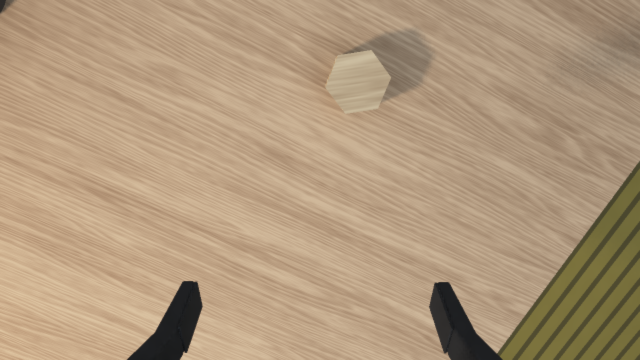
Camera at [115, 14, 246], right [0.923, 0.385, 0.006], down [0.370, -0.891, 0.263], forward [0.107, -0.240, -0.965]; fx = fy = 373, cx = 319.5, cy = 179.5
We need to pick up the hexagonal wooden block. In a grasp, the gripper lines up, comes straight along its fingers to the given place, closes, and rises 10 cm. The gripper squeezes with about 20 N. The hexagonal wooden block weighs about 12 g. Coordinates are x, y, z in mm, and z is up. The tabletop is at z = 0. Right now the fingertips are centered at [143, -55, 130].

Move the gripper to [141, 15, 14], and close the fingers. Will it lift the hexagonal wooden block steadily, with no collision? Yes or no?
Yes

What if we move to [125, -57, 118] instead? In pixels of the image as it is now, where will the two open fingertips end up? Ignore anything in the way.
[161, 265] and [376, 266]

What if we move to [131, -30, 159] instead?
[150, 264] and [467, 265]

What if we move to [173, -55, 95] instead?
[285, 273] and [466, 273]

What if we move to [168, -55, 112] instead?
[272, 290] and [473, 291]
